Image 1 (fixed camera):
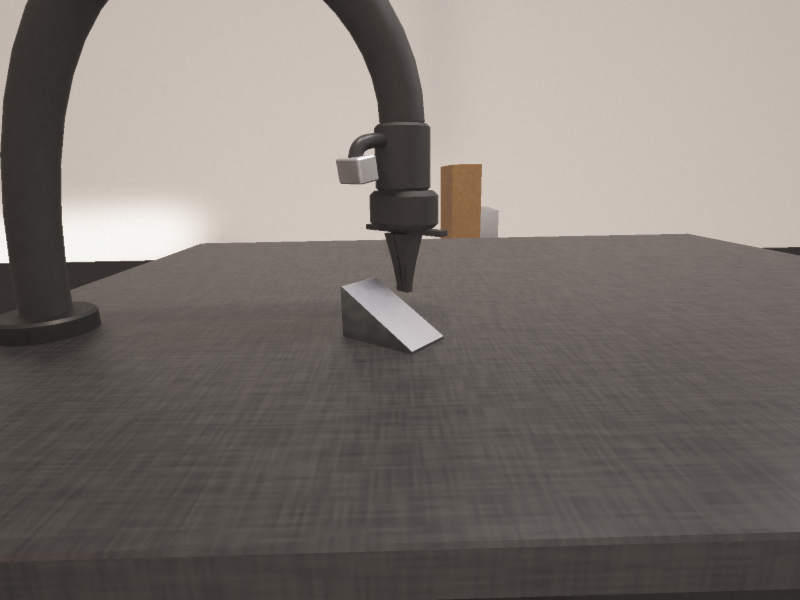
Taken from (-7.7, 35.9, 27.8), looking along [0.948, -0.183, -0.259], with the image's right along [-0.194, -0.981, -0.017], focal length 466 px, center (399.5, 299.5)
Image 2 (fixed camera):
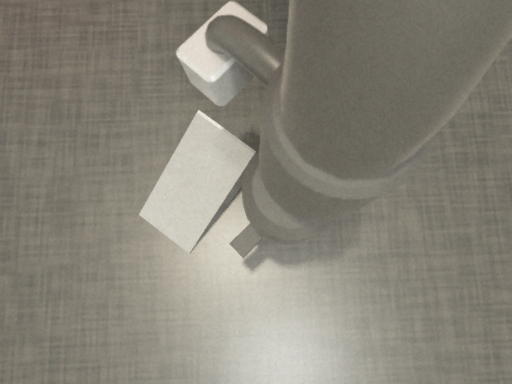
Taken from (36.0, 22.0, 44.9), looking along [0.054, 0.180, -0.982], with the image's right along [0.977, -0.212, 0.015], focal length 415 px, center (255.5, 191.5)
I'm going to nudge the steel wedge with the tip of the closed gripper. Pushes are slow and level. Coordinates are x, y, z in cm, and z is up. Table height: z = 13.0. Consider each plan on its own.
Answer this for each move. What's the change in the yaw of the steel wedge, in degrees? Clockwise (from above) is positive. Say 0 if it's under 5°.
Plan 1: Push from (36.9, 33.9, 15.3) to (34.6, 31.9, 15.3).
-12
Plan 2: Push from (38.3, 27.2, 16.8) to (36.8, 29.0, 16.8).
-6
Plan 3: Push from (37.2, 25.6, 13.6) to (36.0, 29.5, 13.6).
-11
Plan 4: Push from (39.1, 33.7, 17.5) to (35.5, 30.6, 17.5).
0
